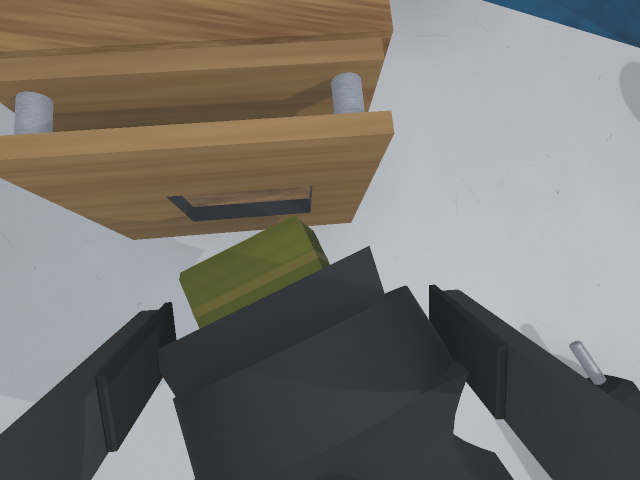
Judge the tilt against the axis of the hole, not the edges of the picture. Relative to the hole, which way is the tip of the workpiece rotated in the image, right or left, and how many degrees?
Left, 20 degrees

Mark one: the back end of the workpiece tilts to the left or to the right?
right

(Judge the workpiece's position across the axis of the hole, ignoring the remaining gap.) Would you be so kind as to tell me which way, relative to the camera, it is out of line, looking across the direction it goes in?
Away from the camera

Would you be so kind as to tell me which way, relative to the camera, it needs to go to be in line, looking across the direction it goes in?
Toward the camera
